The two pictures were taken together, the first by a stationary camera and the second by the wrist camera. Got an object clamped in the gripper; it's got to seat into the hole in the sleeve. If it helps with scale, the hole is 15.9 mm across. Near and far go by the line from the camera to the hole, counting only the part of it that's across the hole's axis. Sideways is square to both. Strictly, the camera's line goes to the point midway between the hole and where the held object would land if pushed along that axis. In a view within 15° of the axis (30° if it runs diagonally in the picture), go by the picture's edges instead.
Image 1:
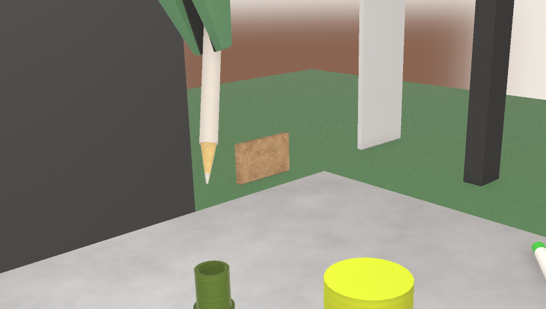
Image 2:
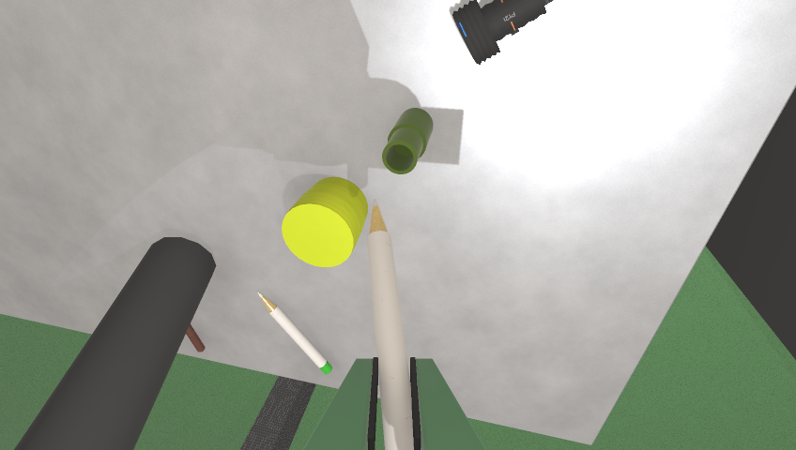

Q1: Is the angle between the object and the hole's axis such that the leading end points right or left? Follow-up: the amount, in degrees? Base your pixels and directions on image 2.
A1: 24 degrees left

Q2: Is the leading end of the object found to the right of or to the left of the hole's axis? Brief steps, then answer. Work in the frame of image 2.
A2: Leading end at (374, 199), hole at (399, 158)
Gap along the axis ≈ 51.9 mm
Pushed straight in, it lands at (396, 156)
Its miss has a component of 3.2 px left
Scale that way ≈ 1.78 px/mm
Offset = 3.2 / 1.78 = 1.8 mm
So: Left

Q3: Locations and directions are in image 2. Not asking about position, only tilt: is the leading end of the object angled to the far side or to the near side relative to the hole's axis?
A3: Near side

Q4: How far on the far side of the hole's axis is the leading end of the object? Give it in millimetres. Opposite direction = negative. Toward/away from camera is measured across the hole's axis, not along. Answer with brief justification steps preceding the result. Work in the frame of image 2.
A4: Image 2: leading end at (374, 199), hole at (399, 158)
Image 1: leading end at (207, 183), hole at (211, 268)
Let g be the gap along the axis, d the offset away from image 2's camera, and s the offset to the right in image 2
s ≈ -1.8 mm
In image 2 it looks 21.6 mm out along the axis: 0.42 g + 0.91 d + 0.01 s = 21.6
In image 1 it looks 45.6 mm out along the axis: 0.89 g + 0.1 d + 0.44 s = 45.6
Solving: g = 52.2 mm, d = -0.3 mm
So: -0.3
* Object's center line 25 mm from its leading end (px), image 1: (208, 138)
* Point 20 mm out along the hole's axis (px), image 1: (209, 236)
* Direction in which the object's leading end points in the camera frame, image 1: [-0.02, 0.98, -0.17]
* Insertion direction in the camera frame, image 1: [0.02, 0.96, 0.29]
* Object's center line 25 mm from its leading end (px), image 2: (379, 243)
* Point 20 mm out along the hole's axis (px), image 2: (392, 172)
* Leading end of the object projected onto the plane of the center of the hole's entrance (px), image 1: (212, 269)
